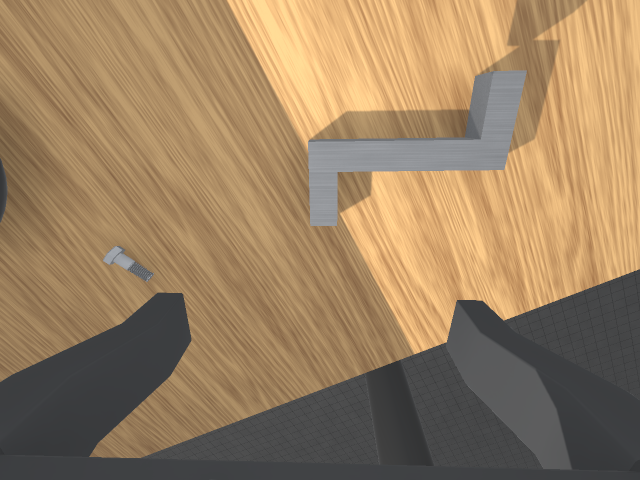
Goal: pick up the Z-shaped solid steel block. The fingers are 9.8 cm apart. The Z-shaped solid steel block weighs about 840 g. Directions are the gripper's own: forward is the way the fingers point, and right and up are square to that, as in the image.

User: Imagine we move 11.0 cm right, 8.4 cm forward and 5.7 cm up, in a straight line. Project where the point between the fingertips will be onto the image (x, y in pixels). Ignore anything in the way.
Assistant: (519, 146)

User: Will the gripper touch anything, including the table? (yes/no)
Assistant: no

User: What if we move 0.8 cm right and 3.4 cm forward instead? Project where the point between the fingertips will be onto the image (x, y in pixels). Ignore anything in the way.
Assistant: (337, 276)

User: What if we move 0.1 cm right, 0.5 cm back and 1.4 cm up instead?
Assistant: (321, 296)

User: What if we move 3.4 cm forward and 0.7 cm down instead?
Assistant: (319, 287)

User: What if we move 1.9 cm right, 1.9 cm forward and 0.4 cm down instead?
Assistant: (363, 301)
